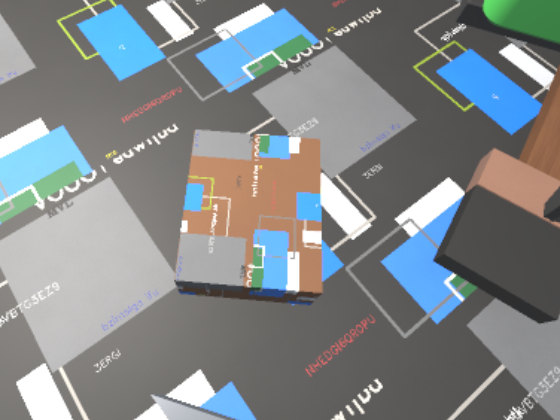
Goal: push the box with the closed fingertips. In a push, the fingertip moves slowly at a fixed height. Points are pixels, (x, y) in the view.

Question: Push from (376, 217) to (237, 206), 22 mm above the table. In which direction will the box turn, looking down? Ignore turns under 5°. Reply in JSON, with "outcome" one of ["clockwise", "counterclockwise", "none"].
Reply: {"outcome": "none"}
